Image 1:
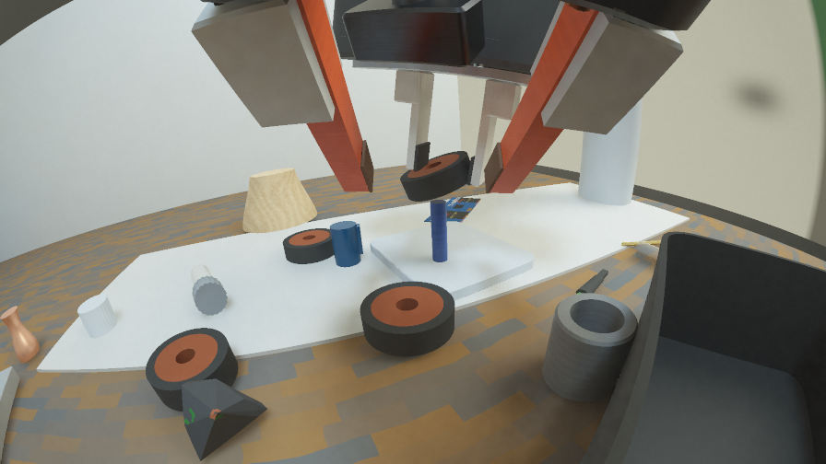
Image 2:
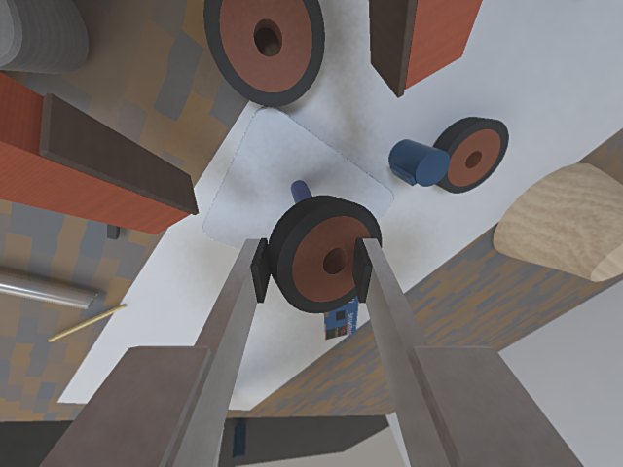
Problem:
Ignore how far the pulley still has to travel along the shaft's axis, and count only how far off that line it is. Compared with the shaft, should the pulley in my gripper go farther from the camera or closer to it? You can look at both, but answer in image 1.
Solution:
It should go closer to the camera.

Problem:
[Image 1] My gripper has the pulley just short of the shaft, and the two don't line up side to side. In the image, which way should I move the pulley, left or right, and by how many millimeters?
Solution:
Left, 2.5 mm

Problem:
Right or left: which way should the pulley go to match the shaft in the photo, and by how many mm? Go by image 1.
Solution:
Left, 2.5 mm

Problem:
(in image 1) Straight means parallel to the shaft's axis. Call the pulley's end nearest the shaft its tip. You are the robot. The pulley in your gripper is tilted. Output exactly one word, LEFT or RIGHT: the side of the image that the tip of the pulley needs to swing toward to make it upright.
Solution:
LEFT

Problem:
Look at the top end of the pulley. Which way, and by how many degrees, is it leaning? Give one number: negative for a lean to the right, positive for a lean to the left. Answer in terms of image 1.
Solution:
+19°

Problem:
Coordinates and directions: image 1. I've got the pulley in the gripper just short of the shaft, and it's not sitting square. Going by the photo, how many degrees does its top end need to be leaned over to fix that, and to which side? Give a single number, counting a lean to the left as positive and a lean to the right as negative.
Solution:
-19°

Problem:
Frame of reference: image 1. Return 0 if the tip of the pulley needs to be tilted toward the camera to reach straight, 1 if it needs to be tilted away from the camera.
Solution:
0

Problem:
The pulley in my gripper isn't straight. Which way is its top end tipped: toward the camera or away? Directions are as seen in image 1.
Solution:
Toward the camera.

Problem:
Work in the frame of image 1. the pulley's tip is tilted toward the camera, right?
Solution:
no
